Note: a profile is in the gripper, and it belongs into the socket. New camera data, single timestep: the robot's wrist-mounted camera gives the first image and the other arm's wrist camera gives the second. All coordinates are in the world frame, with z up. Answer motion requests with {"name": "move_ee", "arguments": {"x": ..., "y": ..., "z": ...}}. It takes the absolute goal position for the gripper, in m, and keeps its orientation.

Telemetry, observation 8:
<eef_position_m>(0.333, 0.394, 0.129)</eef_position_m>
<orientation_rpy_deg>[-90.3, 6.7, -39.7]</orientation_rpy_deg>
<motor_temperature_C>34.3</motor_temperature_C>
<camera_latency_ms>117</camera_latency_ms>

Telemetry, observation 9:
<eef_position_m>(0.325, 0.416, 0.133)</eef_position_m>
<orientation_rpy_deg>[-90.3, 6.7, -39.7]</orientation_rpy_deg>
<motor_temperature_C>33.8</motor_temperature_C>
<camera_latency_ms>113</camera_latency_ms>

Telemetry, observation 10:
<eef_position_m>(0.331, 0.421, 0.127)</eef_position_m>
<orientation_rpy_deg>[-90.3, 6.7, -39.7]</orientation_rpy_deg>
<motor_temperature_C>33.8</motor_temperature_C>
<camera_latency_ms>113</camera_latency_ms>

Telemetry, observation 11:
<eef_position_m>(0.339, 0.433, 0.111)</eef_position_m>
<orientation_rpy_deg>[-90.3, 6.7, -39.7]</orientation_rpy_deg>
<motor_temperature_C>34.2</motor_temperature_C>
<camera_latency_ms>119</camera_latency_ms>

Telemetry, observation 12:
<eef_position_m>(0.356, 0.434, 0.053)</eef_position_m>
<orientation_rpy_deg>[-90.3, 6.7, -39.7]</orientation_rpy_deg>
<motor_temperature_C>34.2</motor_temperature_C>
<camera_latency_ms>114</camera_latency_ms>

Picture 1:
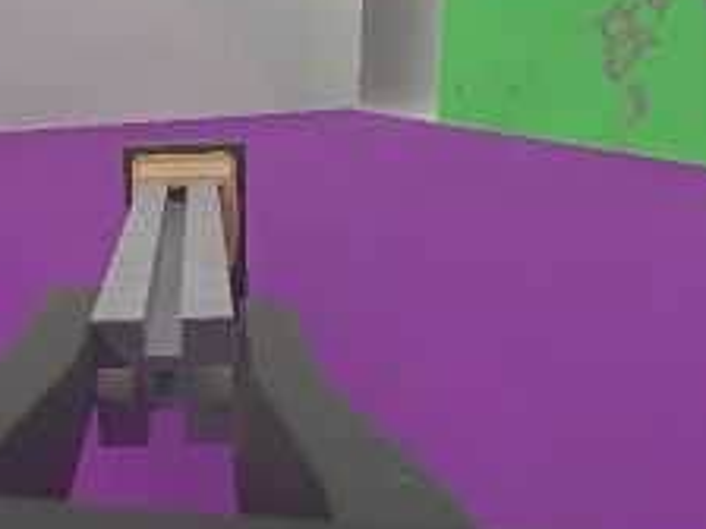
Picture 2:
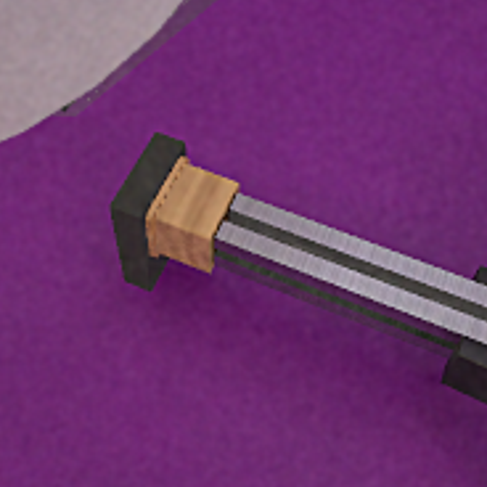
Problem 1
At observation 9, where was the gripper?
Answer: (0.325, 0.416, 0.133)
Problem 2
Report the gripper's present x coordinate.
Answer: 0.356 m
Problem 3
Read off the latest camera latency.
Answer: 114 ms
